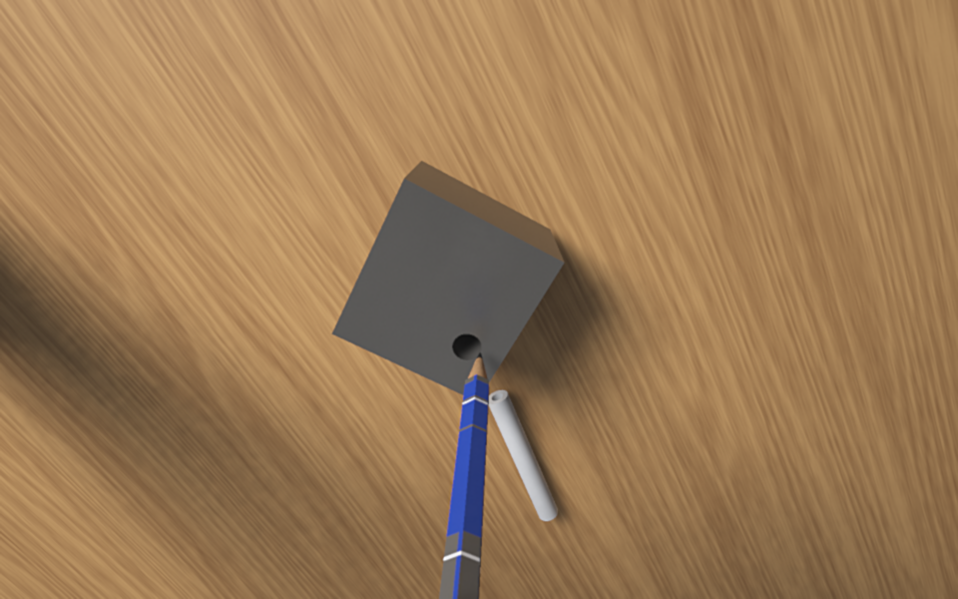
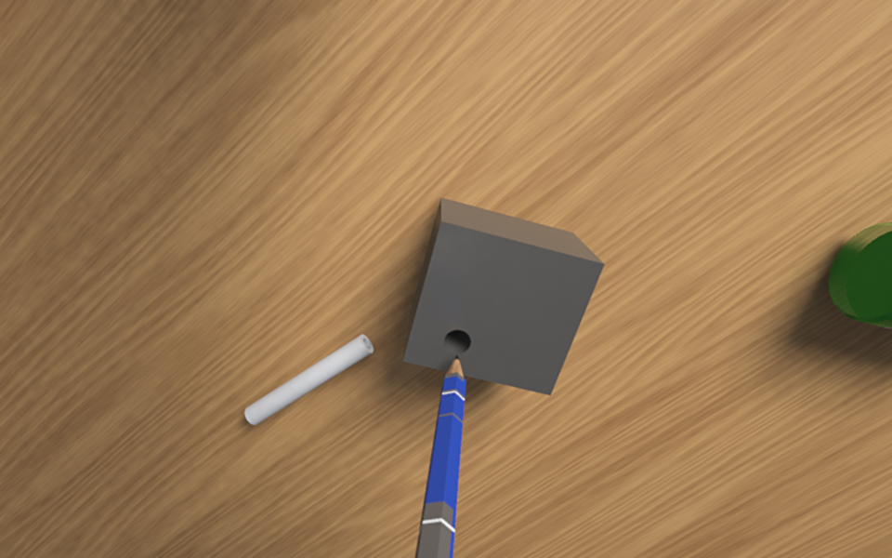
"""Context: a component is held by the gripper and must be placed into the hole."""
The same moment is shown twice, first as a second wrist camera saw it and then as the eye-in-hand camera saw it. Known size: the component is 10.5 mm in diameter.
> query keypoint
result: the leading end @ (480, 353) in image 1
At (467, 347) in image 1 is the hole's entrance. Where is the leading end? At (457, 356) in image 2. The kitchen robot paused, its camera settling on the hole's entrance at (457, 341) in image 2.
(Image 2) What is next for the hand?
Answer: Tilt the component's tail end 5.3 deg to the right, pivoting on its leading end. Move the component 6 mm nearer to the camera. Then push it straight in.
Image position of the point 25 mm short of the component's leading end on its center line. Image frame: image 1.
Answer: (477, 389)
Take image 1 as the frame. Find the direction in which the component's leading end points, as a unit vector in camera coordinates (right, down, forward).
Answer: [0.06, -0.46, 0.89]
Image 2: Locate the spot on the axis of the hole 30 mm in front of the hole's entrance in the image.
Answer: (460, 376)
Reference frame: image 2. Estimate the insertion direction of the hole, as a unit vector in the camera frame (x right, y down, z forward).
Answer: [0.00, -0.35, 0.94]
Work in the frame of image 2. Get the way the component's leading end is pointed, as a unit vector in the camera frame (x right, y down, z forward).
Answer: [0.09, -0.35, 0.93]
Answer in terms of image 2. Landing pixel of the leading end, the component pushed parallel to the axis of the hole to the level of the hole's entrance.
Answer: (456, 353)
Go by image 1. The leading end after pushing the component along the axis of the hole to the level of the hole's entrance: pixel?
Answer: (480, 350)
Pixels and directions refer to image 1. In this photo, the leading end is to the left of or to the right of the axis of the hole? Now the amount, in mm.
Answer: 6 mm right
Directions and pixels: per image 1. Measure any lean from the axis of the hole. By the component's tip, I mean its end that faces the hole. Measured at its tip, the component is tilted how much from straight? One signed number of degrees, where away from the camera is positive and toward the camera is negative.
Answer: -5.2°
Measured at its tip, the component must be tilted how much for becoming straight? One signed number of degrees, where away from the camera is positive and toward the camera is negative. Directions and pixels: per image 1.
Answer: +5.2°
